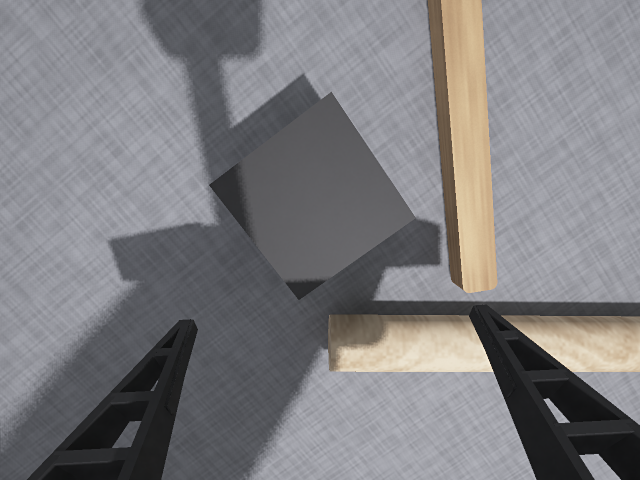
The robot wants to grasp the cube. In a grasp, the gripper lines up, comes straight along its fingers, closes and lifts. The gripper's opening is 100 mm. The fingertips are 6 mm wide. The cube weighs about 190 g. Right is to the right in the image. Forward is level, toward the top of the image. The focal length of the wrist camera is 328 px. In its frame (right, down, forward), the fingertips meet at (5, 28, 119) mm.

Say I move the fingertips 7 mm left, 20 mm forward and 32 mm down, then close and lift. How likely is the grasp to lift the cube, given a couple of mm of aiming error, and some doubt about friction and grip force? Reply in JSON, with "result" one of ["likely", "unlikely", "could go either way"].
{"result": "unlikely"}

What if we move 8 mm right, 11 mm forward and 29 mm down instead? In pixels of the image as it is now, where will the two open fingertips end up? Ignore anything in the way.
(235, 271) and (460, 261)

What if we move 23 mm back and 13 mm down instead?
(210, 362) and (451, 350)
